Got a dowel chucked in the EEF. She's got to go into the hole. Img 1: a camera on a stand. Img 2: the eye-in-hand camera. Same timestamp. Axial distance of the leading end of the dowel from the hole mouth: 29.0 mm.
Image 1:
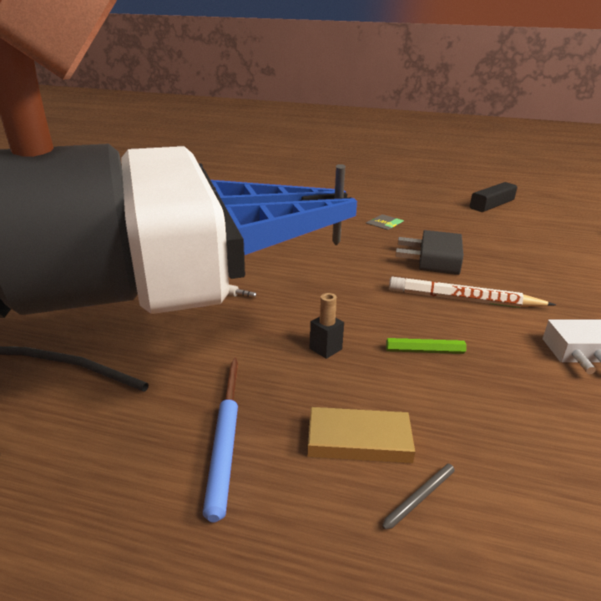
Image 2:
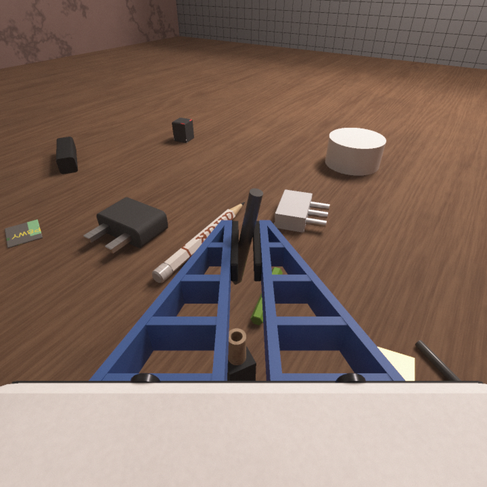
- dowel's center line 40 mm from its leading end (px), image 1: (340, 169)
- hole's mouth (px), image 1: (328, 296)
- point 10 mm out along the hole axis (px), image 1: (329, 279)
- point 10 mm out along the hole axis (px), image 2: (236, 321)
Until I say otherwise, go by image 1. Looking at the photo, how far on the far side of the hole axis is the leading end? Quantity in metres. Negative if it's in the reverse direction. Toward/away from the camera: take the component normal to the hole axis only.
0.001
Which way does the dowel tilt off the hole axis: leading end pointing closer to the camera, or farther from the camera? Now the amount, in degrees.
farther, 10°
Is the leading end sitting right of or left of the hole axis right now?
right
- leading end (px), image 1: (336, 244)
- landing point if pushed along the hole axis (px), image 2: (236, 331)
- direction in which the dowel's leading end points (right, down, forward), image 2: [-0.16, 0.73, 0.67]
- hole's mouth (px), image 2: (236, 336)
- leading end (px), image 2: (235, 283)
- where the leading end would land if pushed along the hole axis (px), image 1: (333, 296)
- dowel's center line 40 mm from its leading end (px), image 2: (255, 195)
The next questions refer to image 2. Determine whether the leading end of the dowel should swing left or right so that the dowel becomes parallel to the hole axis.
right
